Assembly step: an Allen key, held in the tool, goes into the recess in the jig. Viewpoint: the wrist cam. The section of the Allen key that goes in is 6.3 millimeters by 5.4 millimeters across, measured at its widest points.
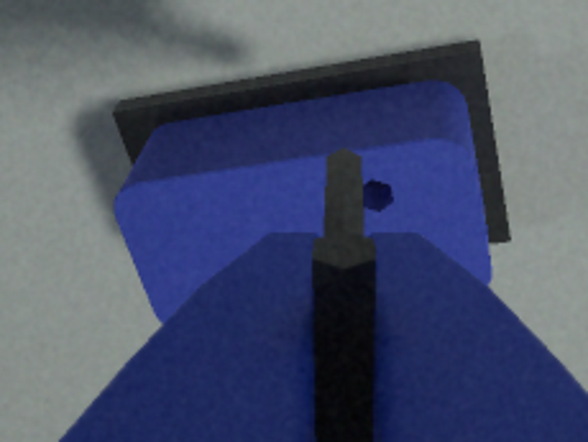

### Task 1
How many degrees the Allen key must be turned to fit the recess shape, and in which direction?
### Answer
12.2° counterclockwise

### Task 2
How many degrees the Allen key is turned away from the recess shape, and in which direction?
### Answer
12.2° clockwise

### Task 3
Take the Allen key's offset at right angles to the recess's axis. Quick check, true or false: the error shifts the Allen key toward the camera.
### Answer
True

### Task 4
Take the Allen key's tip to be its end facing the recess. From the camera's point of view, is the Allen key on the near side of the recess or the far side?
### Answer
The near side.

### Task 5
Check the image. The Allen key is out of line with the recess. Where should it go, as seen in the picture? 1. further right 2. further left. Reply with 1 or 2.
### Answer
1

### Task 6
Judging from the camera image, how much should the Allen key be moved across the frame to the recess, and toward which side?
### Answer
5.7 mm toward the right

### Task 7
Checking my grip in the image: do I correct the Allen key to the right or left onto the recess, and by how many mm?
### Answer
Right, 5.7 mm

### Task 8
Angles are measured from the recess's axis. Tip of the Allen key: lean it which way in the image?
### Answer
Right

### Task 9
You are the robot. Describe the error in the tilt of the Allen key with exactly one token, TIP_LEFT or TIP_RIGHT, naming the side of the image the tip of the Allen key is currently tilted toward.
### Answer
TIP_LEFT

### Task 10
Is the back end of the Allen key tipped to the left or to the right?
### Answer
right

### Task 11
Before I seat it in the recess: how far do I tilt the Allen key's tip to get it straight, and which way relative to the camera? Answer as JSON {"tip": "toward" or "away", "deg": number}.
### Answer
{"tip": "toward", "deg": 5.3}
